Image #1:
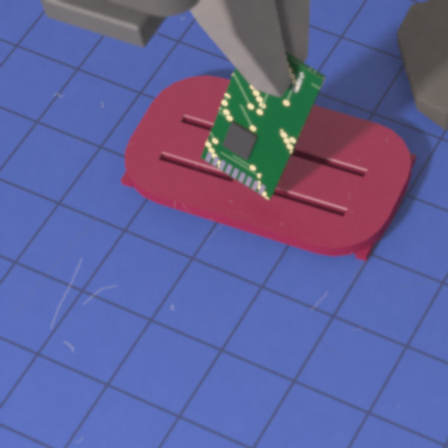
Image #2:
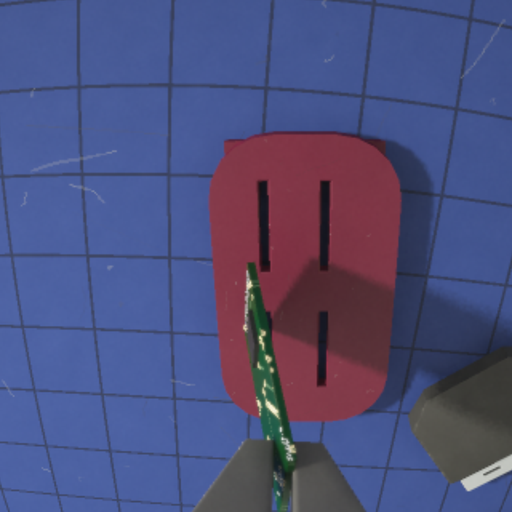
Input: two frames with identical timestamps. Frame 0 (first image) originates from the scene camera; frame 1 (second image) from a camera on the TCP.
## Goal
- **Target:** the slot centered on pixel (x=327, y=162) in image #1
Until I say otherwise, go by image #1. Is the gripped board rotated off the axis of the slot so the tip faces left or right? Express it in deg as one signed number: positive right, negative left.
-21
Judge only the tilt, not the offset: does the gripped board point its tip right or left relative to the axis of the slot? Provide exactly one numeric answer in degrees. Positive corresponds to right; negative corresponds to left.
-21
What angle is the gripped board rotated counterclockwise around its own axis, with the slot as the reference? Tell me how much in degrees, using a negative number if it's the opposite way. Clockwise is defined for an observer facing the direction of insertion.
-4
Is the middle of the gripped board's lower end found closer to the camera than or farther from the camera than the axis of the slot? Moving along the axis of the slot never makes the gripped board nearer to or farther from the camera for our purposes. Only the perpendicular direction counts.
closer
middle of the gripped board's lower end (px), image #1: (236, 177)
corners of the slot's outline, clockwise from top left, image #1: (291, 147), (366, 170), (363, 176), (288, 153)
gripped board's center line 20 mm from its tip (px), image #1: (256, 129)
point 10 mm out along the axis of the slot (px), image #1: (324, 139)
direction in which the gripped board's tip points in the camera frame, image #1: [-0.33, 0.58, 0.75]
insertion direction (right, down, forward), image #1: [0.04, 0.57, 0.82]
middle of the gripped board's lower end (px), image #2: (249, 297)
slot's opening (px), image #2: (322, 350)
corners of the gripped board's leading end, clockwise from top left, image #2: (247, 261), (254, 261), (250, 329), (244, 329)
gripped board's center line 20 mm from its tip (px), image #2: (262, 366)
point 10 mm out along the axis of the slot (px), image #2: (324, 373)
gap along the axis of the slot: 6.3 mm
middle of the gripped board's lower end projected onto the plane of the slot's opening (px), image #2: (251, 285)
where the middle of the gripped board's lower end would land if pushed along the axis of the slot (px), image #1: (239, 191)
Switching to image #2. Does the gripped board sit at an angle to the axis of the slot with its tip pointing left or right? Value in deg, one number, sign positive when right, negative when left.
-11
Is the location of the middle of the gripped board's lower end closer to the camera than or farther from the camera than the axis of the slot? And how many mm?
17.1 mm closer
